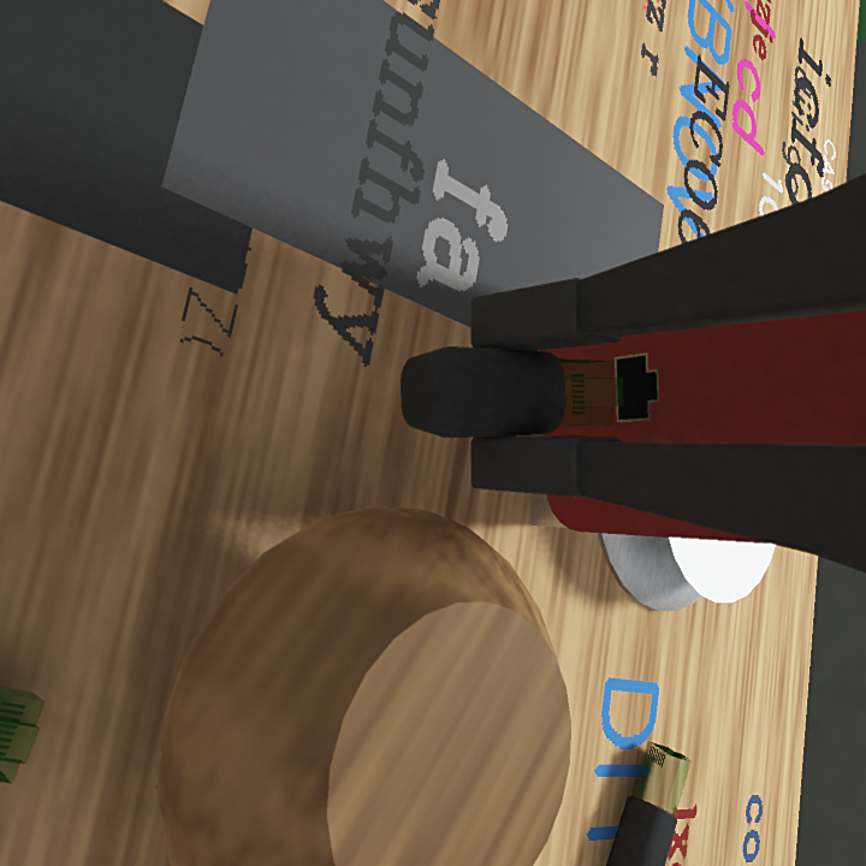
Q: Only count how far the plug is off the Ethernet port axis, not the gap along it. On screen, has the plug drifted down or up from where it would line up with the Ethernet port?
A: Down
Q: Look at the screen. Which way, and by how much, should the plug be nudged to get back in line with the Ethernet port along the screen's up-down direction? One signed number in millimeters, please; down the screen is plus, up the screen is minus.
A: -1.3 mm
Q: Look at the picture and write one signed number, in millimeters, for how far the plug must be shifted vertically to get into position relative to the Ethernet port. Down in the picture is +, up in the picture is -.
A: -1.3 mm
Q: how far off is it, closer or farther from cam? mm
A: farther, 0.8 mm
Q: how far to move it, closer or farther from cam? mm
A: closer, 0.8 mm
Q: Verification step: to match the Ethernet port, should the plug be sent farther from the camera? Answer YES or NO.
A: NO
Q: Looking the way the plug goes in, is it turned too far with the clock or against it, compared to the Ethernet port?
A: With it
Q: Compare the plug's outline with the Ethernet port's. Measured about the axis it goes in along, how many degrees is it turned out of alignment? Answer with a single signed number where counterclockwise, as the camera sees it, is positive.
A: -3 degrees
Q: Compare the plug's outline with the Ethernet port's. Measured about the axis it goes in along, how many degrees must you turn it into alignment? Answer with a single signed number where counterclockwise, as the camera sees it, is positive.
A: +3 degrees
